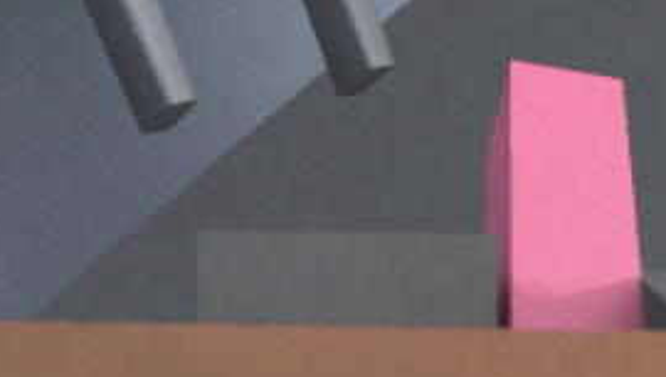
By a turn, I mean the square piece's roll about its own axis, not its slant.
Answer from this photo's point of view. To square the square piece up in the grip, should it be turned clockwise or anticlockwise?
Anticlockwise

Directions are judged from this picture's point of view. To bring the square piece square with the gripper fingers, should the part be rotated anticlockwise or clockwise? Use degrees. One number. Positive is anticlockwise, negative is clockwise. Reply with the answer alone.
11

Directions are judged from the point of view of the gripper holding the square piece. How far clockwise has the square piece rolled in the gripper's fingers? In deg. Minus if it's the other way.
11

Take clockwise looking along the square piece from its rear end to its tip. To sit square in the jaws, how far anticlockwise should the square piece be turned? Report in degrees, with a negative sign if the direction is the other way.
11
